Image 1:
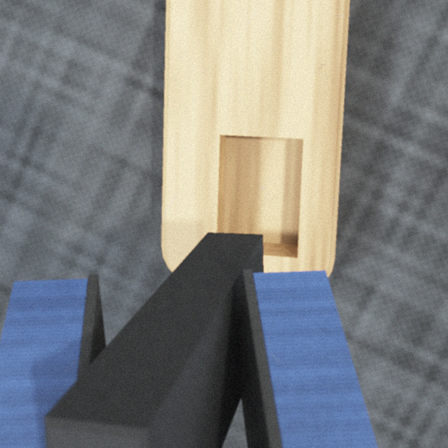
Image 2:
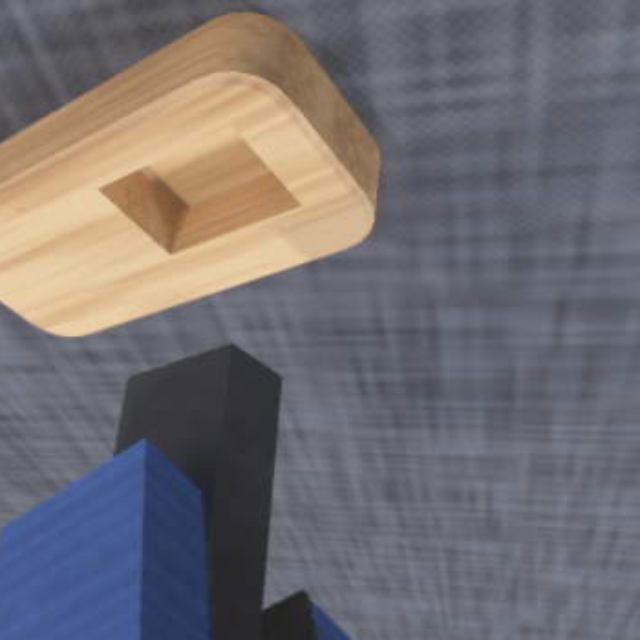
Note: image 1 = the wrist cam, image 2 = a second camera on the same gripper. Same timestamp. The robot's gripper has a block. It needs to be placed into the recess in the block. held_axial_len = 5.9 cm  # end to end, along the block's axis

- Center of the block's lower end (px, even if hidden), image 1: (237, 282)
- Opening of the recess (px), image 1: (258, 196)
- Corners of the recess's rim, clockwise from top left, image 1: (219, 134), (303, 138), (297, 258), (216, 251)
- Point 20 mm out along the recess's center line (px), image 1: (248, 220)
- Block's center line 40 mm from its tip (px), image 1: (164, 407)
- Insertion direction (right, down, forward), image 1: [0.19, -0.14, 0.97]
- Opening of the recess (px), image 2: (197, 197)
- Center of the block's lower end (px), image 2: (203, 373)
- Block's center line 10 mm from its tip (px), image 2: (192, 452)
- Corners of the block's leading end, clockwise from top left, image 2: (134, 375), (231, 342), (275, 372), (178, 400)
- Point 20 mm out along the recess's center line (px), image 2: (171, 312)
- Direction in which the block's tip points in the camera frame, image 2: [0.12, -0.88, 0.46]
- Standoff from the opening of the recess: 3.09 cm
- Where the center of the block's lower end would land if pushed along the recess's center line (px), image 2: (241, 181)
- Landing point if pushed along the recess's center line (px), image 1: (255, 232)
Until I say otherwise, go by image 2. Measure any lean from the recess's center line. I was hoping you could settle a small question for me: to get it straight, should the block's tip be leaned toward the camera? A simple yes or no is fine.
No
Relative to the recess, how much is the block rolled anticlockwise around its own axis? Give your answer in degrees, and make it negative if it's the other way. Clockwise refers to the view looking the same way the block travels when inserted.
3.4
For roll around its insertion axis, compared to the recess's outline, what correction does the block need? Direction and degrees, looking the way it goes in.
Clockwise 3.4°
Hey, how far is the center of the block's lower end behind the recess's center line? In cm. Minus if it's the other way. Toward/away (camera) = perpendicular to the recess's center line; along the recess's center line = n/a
-0.51
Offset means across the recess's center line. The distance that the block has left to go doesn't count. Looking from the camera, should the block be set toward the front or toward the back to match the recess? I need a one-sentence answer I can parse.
It should be set toward the back.
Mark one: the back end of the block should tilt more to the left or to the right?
left
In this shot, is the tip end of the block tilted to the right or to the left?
It's tilted to the left.
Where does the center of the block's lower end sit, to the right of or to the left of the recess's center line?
Right
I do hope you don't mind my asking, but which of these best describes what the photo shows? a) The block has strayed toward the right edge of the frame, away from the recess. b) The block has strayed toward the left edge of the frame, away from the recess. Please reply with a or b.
a
